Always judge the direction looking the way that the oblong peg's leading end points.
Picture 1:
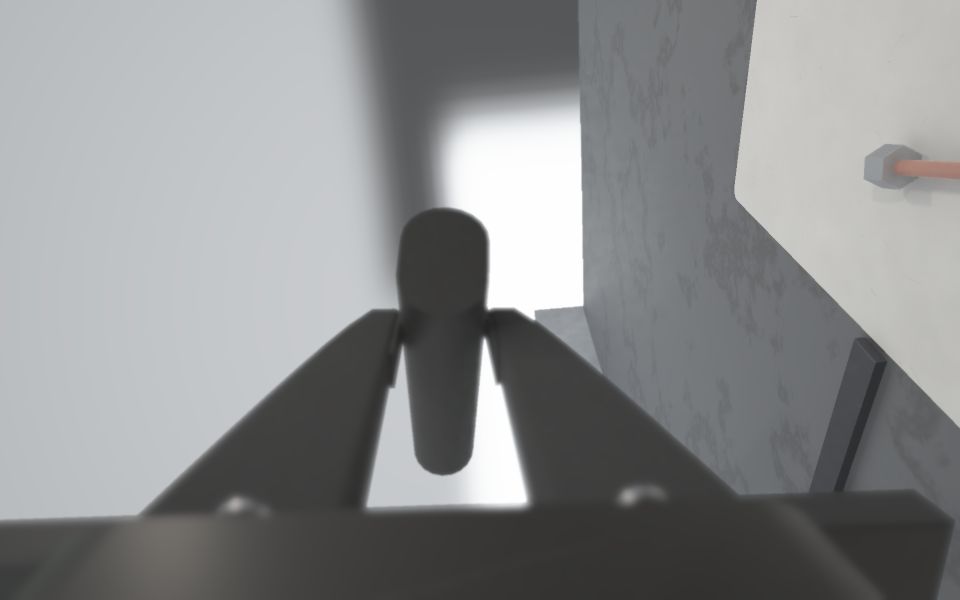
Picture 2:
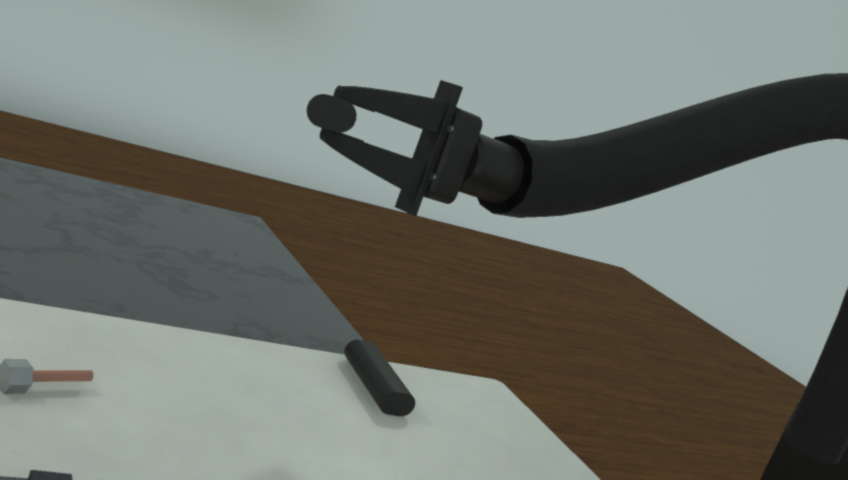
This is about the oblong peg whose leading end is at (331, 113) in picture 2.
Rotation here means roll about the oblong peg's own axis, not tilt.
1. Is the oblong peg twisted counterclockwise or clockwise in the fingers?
clockwise
